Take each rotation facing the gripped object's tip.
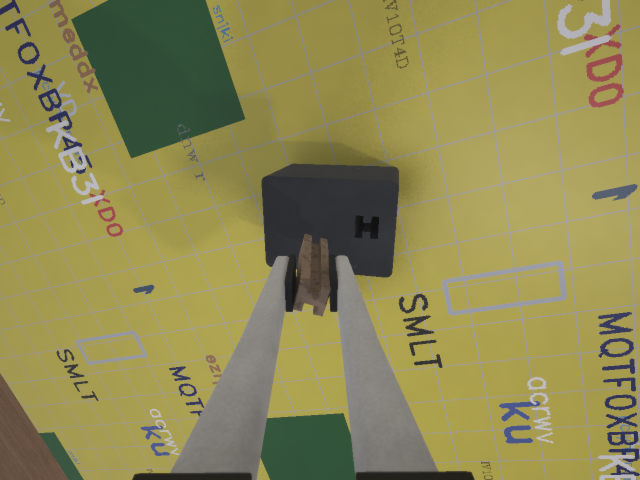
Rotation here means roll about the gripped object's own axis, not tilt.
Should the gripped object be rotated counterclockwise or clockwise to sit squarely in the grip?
Clockwise
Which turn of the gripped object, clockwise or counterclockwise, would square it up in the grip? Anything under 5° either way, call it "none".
Clockwise
